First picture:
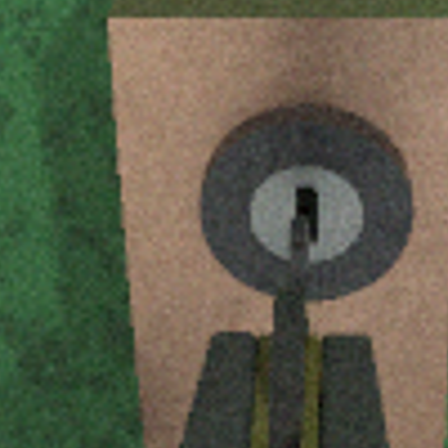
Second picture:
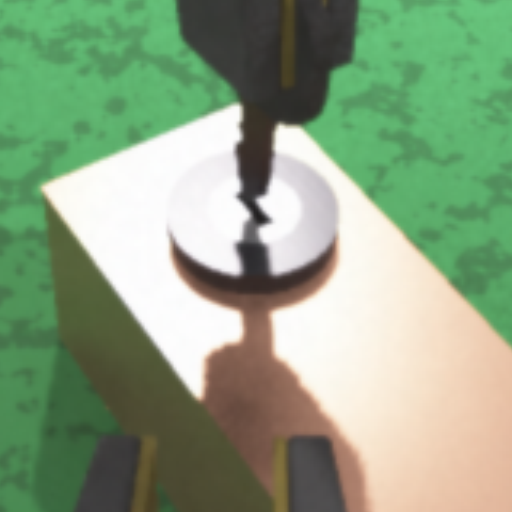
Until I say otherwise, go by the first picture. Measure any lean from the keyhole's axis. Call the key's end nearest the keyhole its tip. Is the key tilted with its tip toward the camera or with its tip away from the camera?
It's tilted 4° with its tip toward the camera.
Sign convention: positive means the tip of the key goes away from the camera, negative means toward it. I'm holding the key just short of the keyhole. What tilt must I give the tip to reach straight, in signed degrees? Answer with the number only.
4
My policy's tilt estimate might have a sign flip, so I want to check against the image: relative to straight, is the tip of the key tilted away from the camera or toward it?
The tip is tilted toward the camera.
